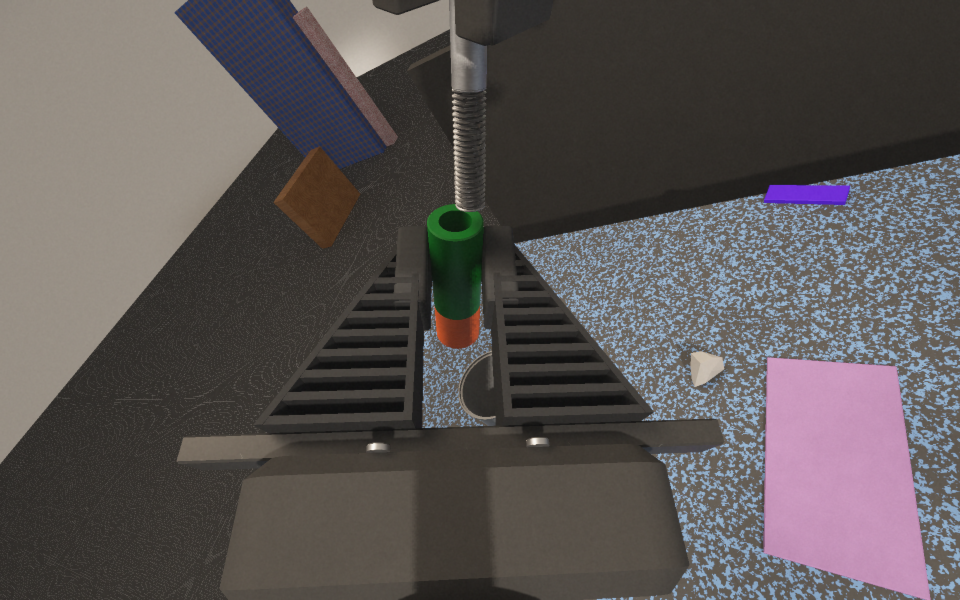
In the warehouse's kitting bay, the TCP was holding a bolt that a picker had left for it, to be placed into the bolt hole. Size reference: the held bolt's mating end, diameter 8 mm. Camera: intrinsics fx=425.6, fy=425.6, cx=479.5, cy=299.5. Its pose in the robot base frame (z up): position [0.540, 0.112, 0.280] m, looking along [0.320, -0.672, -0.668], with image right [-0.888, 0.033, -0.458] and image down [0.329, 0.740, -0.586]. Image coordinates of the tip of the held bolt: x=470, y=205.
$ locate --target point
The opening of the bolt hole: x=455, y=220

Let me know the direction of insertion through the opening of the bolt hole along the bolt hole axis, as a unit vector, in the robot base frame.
[0.48, -0.04, -0.88]
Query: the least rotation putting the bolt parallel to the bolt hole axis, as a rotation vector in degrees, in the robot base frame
[-10, -1, -6]
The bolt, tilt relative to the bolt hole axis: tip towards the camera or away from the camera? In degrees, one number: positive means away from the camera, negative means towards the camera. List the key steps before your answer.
Tip at x=470, y=205
30 mm back along its center line: x=469, y=80
If it were straight, that would be at x=471, y=90
The difference has a component of 12.7 px away from the camera
At about 2.07 px/mm, that's 12.7 / 2.07 = 6.1 mm
Its tail end leans asin(6.1 / 30) = 12° that way, so its tip points towards the camera
=> -12
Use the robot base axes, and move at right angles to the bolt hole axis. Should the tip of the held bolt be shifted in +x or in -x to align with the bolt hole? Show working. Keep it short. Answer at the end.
Move right ≈ -4.0 mm, along [-0.88, 0.00, -0.48]
Move away from the camera ≈ 0.6 mm, along [-0.02, -1.00, 0.04]
x: -4.0 × -0.88 + 0.6 × -0.02 = 3.5 mm
=> +x
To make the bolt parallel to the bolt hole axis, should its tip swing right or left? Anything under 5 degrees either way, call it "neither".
neither
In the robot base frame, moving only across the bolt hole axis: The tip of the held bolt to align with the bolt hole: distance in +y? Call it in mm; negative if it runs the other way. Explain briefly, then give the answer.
Move right ≈ -4.0 mm, along [-0.88, 0.00, -0.48]
Move away from the camera ≈ 0.6 mm, along [-0.02, -1.00, 0.04]
y: -4.0 × 0.0 + 0.6 × -1.0 = -0.6 mm
=> -0.6
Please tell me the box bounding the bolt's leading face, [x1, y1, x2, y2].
[455, 199, 484, 212]
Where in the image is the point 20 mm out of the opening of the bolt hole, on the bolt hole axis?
x=453, y=155
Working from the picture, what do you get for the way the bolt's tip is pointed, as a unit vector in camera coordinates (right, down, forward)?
[-0.01, 0.78, 0.62]
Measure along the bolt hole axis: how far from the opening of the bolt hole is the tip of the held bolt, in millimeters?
5.6 mm
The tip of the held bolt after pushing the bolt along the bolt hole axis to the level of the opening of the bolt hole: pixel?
x=470, y=222
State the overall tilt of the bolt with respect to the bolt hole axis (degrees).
12 degrees
